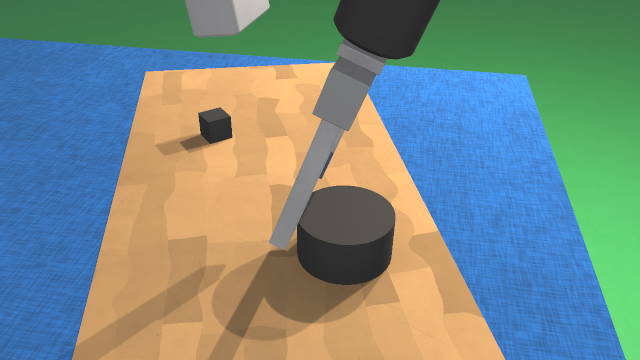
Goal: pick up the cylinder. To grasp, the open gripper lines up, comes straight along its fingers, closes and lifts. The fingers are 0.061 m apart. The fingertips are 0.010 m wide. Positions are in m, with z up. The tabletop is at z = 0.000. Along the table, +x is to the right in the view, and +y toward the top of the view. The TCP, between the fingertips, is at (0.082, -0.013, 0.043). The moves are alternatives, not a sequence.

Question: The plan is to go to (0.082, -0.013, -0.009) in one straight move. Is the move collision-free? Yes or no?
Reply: No

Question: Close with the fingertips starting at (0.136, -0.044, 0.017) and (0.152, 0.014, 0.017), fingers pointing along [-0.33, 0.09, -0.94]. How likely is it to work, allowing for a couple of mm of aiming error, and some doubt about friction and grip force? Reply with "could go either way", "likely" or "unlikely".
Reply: unlikely

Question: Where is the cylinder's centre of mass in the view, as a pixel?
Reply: (345, 232)

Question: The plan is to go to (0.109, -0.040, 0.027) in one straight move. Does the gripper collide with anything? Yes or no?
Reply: Yes
